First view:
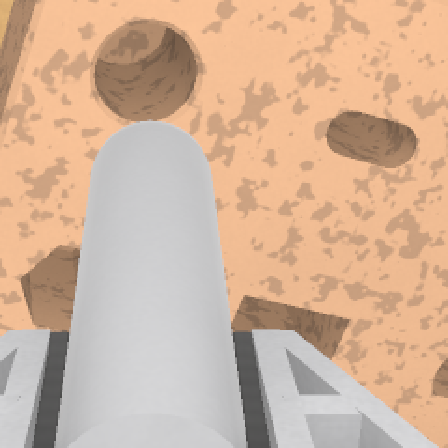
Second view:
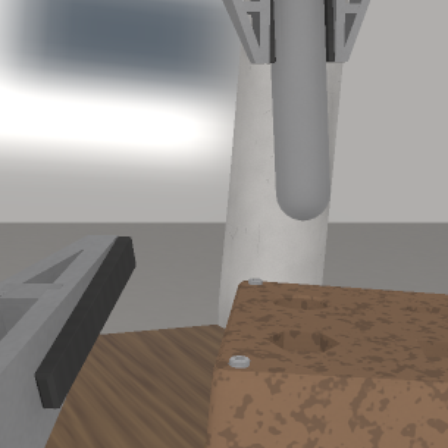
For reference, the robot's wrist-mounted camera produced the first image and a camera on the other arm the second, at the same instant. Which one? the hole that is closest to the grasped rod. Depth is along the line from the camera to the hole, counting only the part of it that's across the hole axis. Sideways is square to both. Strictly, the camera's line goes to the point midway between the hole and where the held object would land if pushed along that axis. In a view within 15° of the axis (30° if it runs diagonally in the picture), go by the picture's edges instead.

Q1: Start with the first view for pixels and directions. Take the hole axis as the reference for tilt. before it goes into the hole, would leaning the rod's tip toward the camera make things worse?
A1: no
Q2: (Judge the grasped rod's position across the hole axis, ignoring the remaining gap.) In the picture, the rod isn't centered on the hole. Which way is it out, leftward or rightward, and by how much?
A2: Leftward, 4 mm
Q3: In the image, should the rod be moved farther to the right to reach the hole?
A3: Yes
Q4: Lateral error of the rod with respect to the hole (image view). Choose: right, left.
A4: Left
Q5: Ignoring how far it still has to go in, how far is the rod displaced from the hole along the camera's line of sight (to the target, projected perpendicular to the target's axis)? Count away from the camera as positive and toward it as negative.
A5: +2 mm
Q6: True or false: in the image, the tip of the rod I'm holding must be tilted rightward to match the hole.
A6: False
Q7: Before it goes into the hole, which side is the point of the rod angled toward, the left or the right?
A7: It's angled toward the right.
